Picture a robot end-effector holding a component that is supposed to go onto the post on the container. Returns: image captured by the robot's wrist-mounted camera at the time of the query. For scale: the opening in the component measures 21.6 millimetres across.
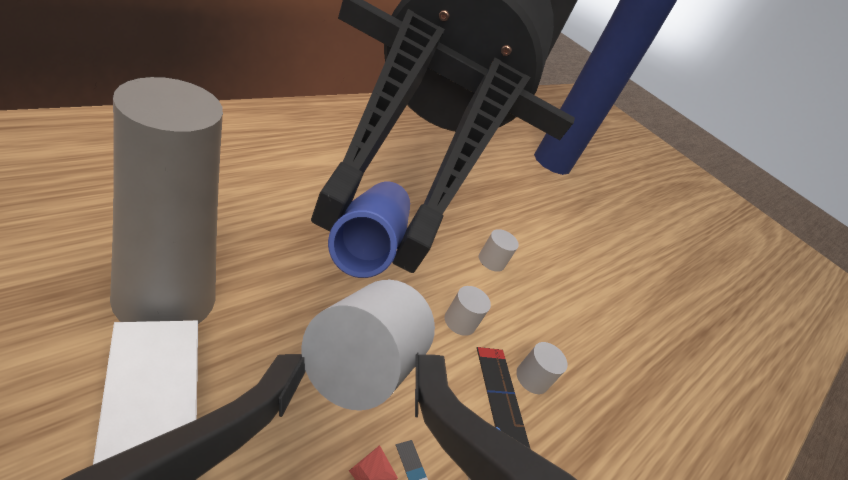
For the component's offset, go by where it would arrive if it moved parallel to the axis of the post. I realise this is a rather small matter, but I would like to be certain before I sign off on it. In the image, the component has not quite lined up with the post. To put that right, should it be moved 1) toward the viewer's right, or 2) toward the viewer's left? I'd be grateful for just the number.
2
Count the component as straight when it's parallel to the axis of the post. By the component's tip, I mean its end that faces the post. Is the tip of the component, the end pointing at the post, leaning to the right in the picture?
Yes
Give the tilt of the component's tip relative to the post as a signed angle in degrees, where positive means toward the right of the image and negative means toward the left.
+19°
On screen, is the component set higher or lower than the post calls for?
lower
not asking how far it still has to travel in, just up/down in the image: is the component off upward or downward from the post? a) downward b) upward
a
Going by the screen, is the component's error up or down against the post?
The error is down on the screen.
